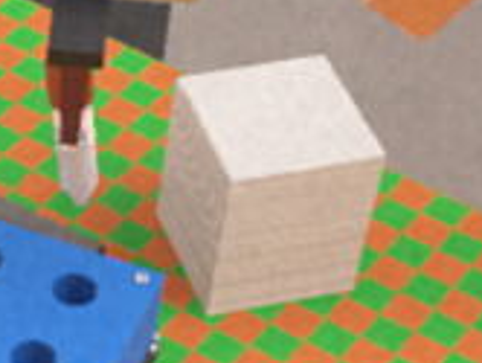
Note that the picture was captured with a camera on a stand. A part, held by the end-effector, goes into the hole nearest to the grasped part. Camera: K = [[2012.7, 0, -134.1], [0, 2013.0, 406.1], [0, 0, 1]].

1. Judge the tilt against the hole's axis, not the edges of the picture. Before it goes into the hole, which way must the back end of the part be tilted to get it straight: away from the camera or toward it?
The back end must be tilted 7° away from the camera.
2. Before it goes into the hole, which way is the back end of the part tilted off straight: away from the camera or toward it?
The back end is tilted 7° toward the camera.
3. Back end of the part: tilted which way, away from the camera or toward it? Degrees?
Toward the camera, 7°
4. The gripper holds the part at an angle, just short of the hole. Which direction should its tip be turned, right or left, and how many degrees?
Left, 8 degrees
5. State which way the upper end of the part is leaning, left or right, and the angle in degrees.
Left, 8 degrees
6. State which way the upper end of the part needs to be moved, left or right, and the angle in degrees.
Right, 8 degrees
